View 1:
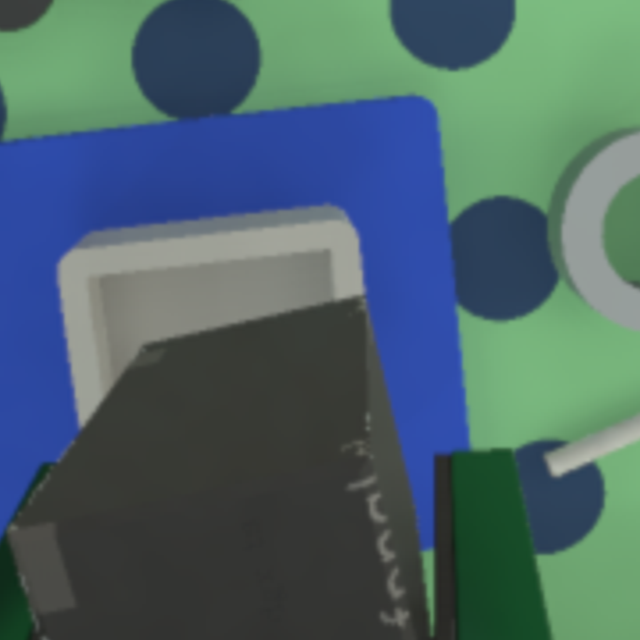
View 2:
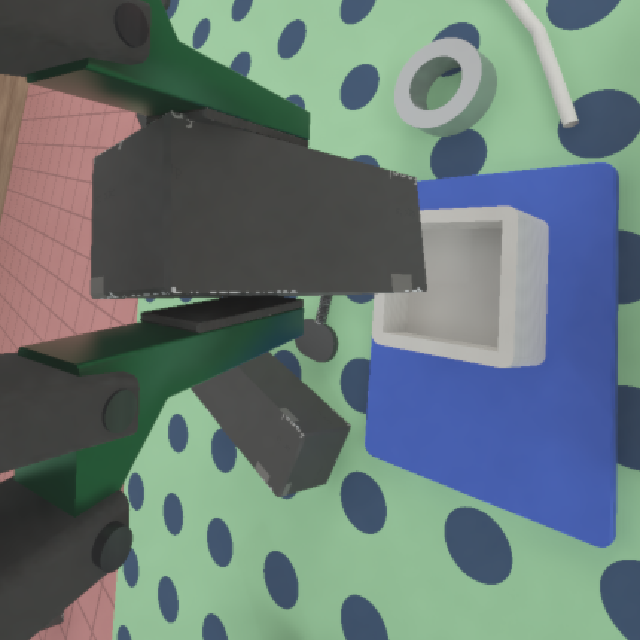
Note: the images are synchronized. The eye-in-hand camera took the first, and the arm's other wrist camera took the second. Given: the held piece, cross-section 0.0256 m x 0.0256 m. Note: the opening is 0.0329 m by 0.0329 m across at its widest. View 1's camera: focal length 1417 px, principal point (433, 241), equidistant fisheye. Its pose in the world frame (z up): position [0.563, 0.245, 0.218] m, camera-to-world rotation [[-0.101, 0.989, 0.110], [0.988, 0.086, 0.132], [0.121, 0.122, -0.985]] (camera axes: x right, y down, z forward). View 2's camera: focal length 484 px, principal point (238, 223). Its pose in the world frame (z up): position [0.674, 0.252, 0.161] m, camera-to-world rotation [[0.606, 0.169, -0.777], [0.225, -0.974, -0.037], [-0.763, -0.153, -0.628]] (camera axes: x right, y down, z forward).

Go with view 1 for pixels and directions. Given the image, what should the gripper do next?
Swing the held piece's back end 4° to the right, pivoting on its leading end. Twist it 7° clockwise, as seen from its back end. Move the held piece 0.0074 m to the left. Then push it straight in.
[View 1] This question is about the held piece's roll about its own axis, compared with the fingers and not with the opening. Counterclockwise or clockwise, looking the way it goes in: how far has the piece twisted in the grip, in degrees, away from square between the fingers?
counterclockwise, 10 degrees
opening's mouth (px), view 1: (223, 383)
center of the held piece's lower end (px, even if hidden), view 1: (280, 425)
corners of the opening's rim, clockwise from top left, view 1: (86, 276), (331, 248), (357, 485), (120, 512)
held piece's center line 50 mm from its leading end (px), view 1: (248, 584)
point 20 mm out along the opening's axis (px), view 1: (219, 420)
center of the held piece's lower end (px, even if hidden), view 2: (374, 240)
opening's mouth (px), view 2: (437, 280)
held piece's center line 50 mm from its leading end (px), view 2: (208, 222)
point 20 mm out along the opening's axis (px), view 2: (397, 274)
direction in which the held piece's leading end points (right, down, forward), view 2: [0.77, 0.08, 0.63]
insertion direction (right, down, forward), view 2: [0.76, 0.15, 0.63]
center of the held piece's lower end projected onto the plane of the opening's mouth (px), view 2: (436, 254)
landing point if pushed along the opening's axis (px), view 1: (277, 370)
